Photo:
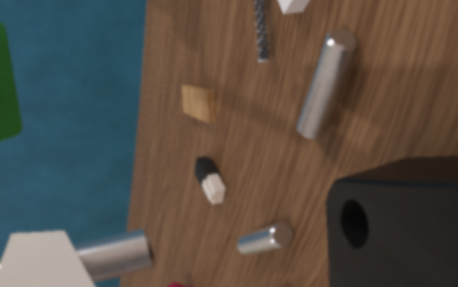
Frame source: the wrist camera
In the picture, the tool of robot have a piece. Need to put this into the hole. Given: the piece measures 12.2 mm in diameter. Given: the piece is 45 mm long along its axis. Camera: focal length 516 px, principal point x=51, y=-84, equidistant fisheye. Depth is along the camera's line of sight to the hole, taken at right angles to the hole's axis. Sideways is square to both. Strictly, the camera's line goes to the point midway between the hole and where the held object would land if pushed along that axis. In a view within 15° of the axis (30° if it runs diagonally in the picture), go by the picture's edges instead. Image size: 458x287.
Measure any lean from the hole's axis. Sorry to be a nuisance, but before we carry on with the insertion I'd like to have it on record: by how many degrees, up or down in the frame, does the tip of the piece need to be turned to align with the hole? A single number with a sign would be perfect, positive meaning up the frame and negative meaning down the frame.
-7°
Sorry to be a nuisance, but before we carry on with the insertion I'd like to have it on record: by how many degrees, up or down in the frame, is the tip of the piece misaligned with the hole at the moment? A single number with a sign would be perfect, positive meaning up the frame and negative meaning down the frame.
+7°
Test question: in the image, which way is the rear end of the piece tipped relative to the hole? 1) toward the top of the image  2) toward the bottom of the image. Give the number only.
2
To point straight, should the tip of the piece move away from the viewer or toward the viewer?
away
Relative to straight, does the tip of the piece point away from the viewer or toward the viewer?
toward
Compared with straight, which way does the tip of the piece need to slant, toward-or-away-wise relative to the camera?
Away from the camera
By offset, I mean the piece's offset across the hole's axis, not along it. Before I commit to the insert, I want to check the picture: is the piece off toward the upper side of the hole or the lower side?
It's off toward the upper side in the picture.
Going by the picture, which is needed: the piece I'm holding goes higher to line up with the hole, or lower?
lower
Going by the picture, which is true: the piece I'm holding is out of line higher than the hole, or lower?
higher
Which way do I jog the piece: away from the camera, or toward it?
toward
